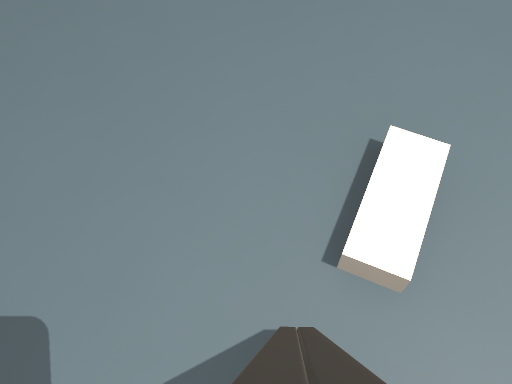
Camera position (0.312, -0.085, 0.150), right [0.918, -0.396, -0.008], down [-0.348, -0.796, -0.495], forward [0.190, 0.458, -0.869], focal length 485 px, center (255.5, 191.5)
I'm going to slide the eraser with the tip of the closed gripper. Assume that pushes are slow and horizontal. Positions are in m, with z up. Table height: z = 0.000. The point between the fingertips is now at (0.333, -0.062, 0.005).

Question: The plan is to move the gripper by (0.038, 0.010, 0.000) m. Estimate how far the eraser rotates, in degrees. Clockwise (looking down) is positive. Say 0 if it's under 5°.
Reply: -12

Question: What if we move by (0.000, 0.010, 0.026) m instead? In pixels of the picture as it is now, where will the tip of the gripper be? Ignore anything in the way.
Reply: (285, 288)

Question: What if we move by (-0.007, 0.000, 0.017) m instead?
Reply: (275, 346)
